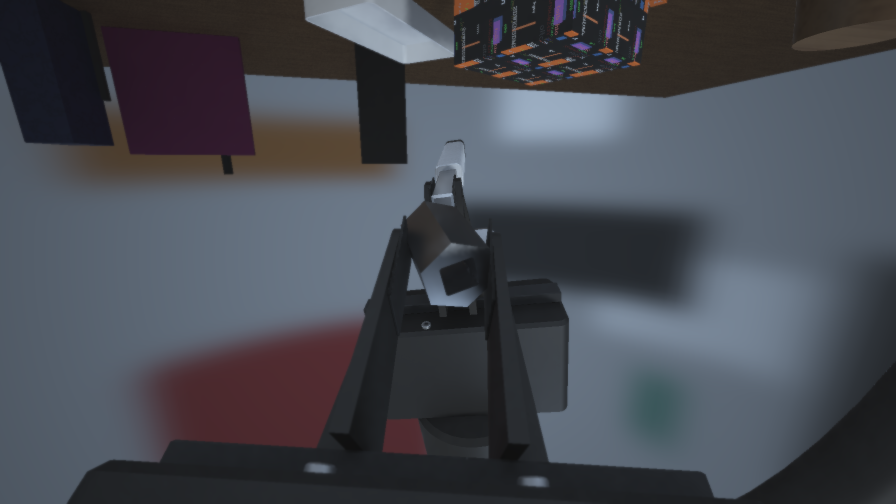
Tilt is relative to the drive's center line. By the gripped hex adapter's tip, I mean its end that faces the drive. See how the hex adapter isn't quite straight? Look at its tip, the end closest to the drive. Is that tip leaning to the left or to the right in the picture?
Left
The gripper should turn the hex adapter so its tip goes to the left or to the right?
So the tip goes to the right.
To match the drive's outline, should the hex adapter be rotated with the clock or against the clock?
with
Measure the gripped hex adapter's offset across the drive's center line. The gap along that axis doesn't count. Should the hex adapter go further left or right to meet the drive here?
right
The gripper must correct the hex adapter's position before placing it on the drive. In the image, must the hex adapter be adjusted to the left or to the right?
To the right
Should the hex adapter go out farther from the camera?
Yes
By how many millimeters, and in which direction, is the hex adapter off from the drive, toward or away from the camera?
0.9 mm toward the camera
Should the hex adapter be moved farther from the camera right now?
Yes
